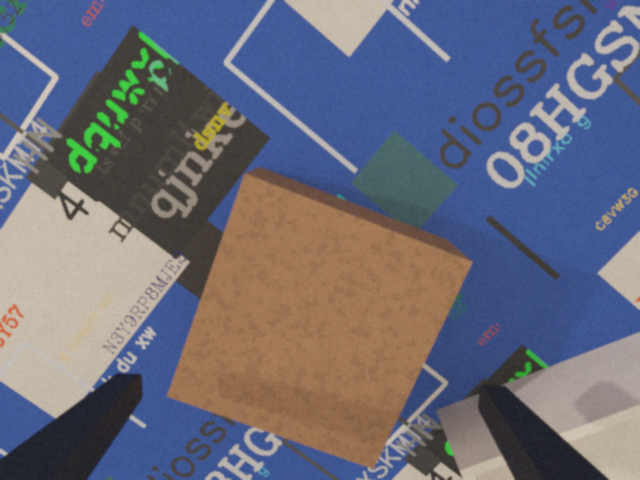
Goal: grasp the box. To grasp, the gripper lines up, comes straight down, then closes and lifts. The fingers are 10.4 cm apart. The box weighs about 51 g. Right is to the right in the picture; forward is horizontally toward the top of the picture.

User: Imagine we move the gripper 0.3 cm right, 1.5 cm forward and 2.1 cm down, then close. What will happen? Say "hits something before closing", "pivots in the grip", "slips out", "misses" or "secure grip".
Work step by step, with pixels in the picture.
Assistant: Open fingertips: [169, 315] and [470, 324]
Their height above the table: 2.5 cm
Way in: clear.
The fingers overlap it by 0.7 cm from their tips.
Width at the pads: 8.4 cm
Once gripped, the pads press on it about 20° from head-on.
Weight: about 51 g
Center of mass: [315, 313], 0.1 cm horizontally from the middle of where it's gripped
The pads can hold that.
Answer: secure grip
